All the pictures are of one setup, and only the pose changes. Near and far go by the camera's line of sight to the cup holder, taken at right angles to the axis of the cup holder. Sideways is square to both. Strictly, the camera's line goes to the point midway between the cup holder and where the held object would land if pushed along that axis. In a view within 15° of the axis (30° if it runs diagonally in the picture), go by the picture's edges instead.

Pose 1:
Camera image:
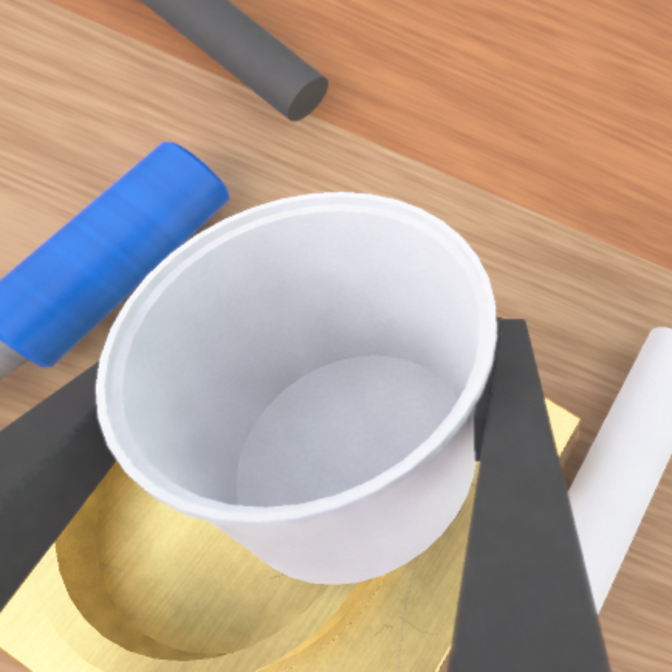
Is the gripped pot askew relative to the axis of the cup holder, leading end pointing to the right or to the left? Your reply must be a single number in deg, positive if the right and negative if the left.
5
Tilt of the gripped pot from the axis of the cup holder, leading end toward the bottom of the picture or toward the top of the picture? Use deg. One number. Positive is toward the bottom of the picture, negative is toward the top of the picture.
15
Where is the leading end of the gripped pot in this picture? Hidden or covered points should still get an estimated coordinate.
[357, 456]

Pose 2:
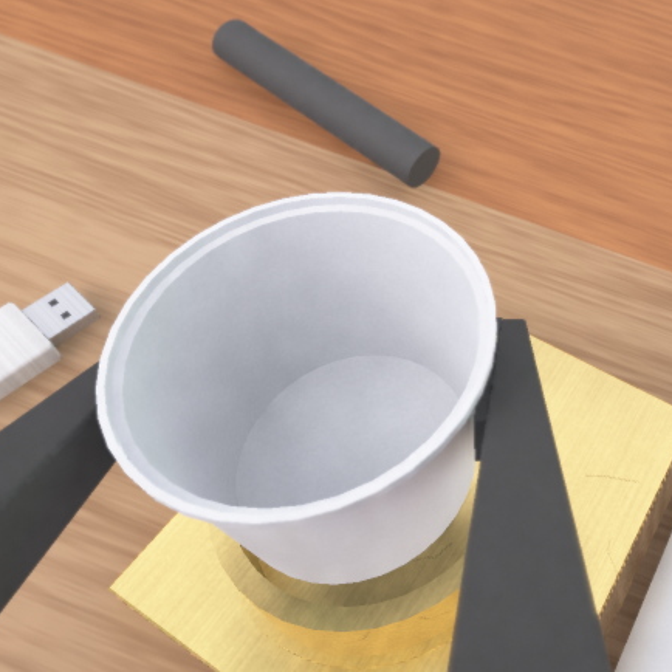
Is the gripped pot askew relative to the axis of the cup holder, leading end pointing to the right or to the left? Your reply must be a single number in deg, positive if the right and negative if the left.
0
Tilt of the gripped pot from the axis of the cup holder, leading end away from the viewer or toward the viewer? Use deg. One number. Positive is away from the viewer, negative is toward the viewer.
0
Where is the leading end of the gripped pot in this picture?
[357, 456]

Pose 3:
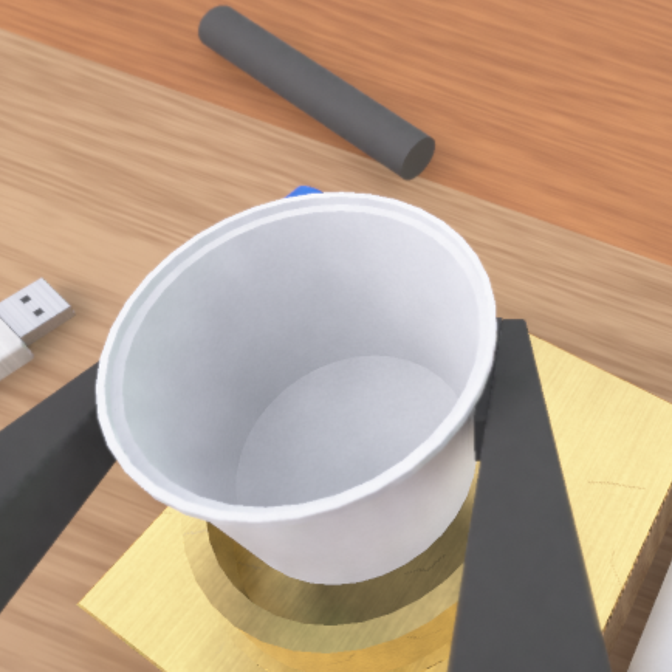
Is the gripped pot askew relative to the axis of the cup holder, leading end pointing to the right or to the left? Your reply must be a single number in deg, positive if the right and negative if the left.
0
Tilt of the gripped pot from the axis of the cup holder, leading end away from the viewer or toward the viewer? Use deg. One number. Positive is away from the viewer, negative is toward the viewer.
0
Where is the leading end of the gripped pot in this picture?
[357, 456]

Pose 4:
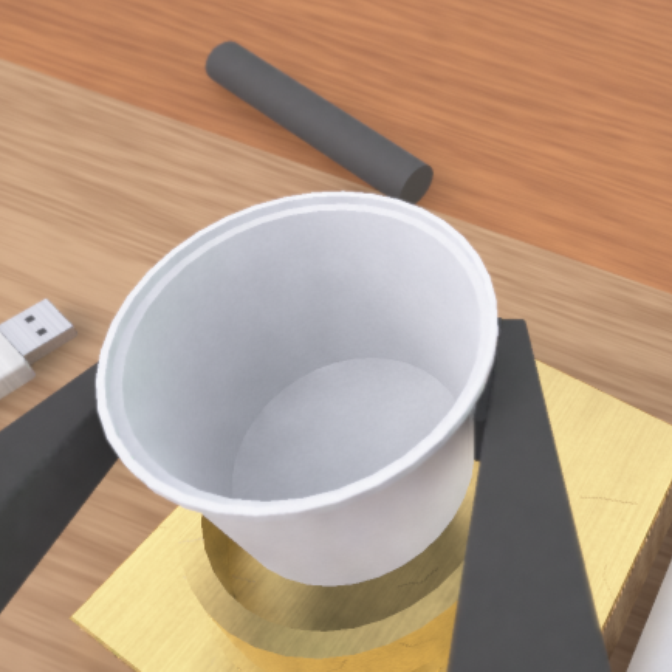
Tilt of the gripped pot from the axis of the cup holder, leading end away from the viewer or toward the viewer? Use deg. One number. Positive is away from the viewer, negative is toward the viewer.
3
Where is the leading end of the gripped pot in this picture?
[354, 458]

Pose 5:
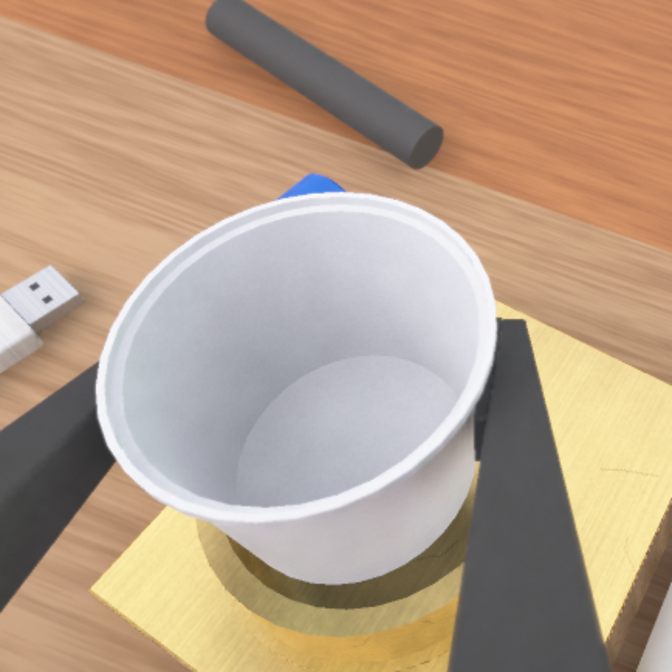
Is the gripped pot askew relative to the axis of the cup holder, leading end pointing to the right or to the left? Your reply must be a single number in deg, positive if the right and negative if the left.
0
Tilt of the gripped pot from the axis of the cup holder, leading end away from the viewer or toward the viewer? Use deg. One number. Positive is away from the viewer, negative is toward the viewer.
0
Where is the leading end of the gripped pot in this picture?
[357, 456]
